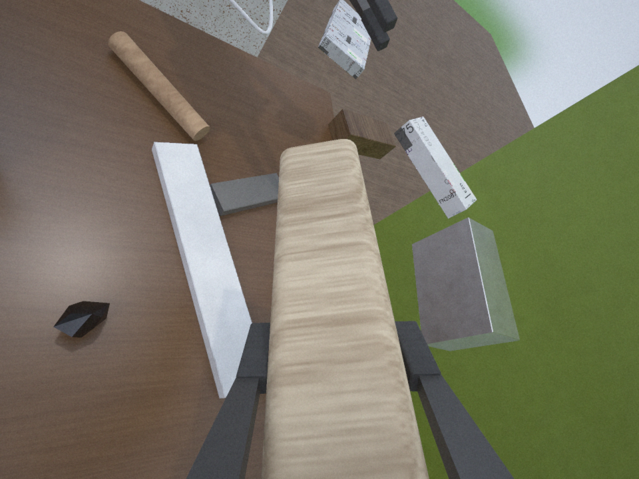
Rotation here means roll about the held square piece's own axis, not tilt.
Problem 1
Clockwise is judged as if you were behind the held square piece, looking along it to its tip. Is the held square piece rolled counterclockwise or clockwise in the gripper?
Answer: counterclockwise

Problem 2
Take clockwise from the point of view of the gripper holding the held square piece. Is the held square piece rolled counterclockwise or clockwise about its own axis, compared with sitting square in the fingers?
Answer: counterclockwise

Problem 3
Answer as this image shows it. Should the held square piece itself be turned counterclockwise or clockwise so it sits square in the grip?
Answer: clockwise
